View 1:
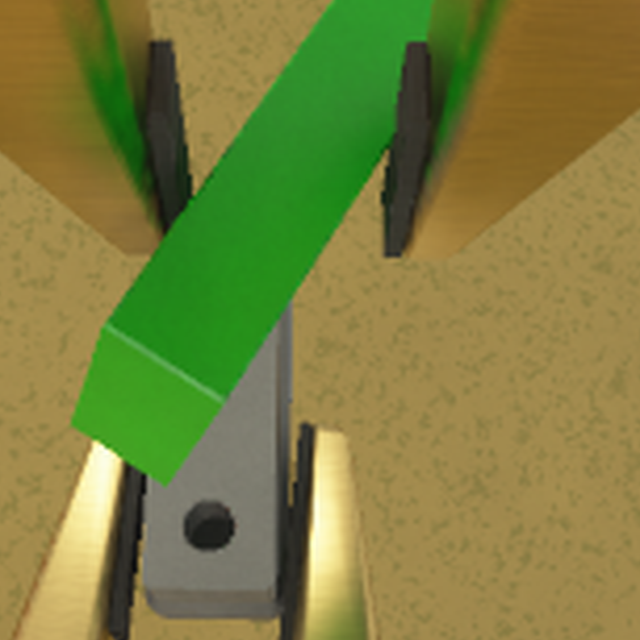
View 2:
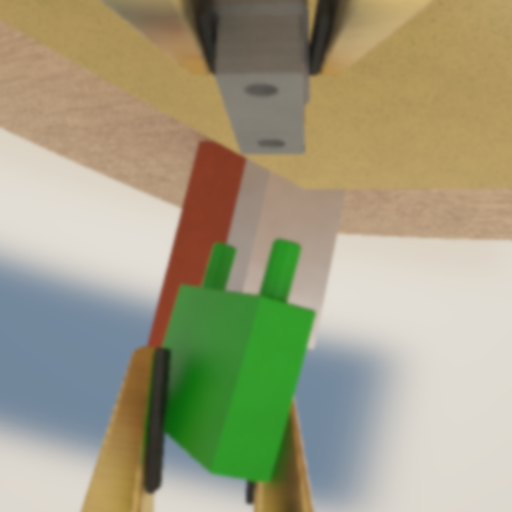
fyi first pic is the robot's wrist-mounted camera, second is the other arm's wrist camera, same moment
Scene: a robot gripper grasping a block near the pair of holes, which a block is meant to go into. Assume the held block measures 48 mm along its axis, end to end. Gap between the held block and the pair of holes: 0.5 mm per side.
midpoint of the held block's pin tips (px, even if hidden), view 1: (217, 312)
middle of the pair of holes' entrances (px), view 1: (212, 403)
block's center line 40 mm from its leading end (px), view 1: (289, 182)
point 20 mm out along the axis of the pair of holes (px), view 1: (200, 361)
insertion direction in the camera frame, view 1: [0.04, 0.34, 0.94]
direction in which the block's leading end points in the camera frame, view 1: [-0.20, 0.33, 0.92]
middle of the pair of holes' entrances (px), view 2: (266, 120)
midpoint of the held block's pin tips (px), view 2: (253, 243)
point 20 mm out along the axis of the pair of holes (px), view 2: (265, 203)
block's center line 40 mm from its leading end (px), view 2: (205, 411)
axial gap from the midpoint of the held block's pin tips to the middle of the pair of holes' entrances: 29 mm
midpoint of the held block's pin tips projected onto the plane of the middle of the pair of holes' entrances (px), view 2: (256, 125)
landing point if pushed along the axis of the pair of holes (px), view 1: (232, 378)
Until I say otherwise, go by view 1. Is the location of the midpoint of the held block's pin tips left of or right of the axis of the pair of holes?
right
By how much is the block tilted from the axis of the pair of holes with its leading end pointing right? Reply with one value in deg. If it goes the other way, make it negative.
-14
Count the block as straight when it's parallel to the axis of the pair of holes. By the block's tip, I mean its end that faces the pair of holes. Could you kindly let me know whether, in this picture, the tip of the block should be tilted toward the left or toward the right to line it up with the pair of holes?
The tip should be tilted toward the right.
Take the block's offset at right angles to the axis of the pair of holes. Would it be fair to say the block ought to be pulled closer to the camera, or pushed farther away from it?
pulled
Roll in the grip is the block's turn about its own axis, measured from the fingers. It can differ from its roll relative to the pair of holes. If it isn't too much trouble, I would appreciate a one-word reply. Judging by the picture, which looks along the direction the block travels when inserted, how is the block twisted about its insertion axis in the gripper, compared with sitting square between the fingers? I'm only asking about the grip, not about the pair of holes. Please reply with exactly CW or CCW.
CW
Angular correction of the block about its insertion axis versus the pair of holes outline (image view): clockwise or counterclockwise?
counterclockwise
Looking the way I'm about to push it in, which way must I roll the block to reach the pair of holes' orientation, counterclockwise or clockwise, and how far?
Counterclockwise, 30°.
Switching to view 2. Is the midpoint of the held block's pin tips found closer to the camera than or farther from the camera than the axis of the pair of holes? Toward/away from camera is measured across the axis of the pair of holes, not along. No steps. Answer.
farther
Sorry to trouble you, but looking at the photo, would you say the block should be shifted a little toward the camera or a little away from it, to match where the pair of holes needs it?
toward
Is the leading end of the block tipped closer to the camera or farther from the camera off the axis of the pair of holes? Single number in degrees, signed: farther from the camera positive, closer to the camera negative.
-1
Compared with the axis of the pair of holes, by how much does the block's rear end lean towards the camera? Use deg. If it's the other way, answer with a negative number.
-1
